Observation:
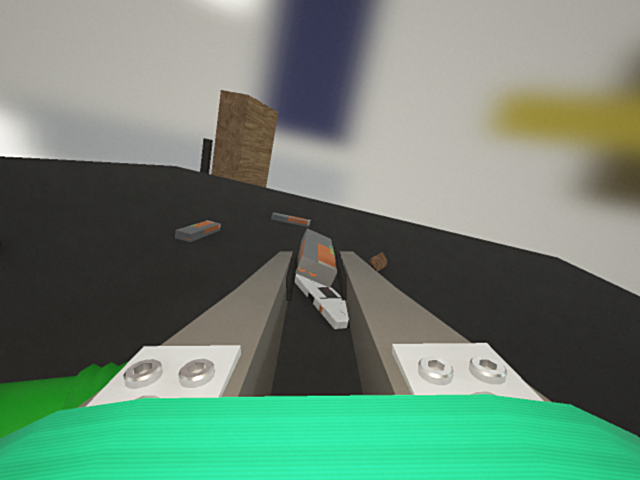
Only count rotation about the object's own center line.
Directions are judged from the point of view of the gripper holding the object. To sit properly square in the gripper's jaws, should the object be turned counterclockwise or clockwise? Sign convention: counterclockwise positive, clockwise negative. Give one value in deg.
25

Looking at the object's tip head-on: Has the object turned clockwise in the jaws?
No

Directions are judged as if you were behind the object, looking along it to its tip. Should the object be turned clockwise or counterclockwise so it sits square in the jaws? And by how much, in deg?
25 deg counterclockwise

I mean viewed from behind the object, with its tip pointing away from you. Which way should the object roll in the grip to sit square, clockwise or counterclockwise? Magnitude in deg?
25 deg counterclockwise
